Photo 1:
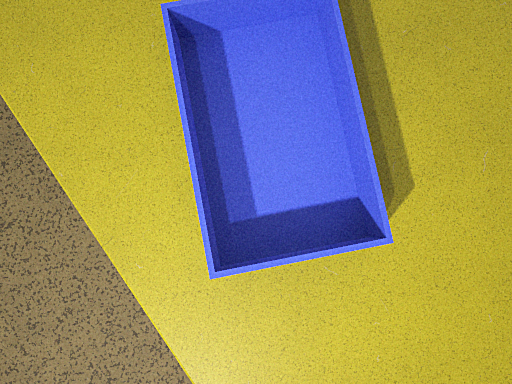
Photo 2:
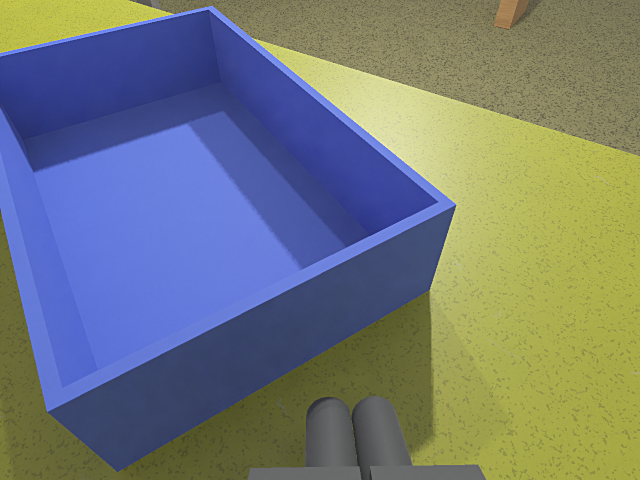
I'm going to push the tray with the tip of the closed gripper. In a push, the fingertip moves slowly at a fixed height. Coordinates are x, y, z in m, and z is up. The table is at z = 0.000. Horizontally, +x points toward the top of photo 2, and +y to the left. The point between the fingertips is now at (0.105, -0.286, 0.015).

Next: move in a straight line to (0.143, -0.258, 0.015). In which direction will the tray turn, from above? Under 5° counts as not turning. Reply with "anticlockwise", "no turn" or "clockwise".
no turn

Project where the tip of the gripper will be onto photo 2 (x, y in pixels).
(265, 304)

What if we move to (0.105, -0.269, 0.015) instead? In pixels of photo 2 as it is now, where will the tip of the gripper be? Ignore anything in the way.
(292, 415)
